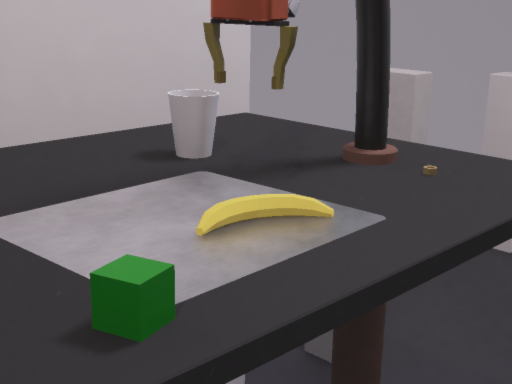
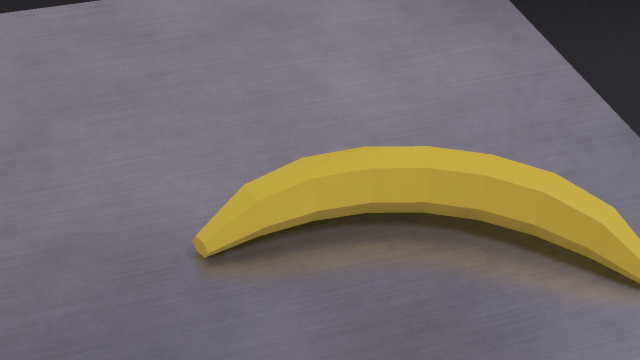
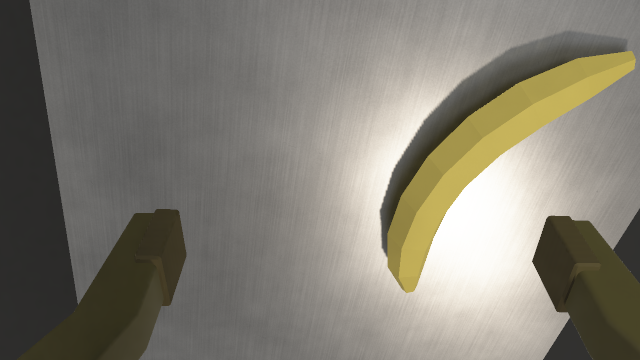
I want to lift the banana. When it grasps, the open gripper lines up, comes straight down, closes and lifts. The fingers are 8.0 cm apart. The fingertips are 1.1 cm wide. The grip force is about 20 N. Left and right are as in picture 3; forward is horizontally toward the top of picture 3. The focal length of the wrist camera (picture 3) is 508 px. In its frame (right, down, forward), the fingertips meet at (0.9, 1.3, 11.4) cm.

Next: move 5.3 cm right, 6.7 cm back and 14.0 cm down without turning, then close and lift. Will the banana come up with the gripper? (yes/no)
yes

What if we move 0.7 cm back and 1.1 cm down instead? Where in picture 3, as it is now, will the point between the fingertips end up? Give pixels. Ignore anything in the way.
(356, 226)
